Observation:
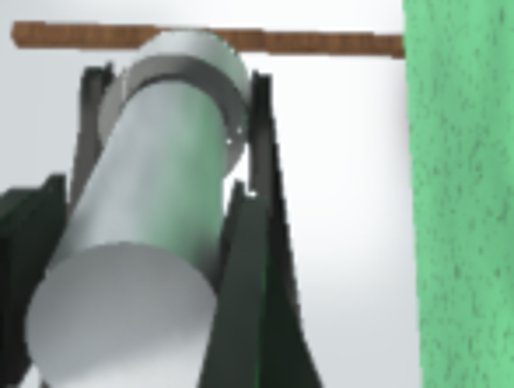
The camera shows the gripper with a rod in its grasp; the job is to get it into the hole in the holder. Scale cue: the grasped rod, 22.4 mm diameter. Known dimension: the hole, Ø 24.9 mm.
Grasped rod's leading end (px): [172, 133]
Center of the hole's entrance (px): [174, 127]
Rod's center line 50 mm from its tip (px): [155, 203]
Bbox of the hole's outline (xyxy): [118, 73, 229, 179]
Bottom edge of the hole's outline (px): [177, 179]
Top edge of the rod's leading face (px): [168, 81]
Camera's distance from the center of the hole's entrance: 23.3 cm
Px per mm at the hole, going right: 4.5
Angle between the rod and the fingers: 4 degrees
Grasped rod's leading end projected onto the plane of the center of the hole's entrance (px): [177, 118]
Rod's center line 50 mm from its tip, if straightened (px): [144, 202]
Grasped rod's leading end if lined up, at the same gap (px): [168, 142]
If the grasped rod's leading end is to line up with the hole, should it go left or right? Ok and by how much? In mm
Left, 0.9 mm
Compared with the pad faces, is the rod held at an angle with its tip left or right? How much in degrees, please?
Left, 4 degrees
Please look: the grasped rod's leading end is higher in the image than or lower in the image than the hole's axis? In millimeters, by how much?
Higher, 1.9 mm
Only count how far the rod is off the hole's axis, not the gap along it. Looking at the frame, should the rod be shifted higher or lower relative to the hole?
Lower
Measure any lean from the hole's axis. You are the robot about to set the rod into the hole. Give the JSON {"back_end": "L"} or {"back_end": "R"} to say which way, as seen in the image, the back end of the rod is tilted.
{"back_end": "R"}
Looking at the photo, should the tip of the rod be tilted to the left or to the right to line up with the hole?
To the right.
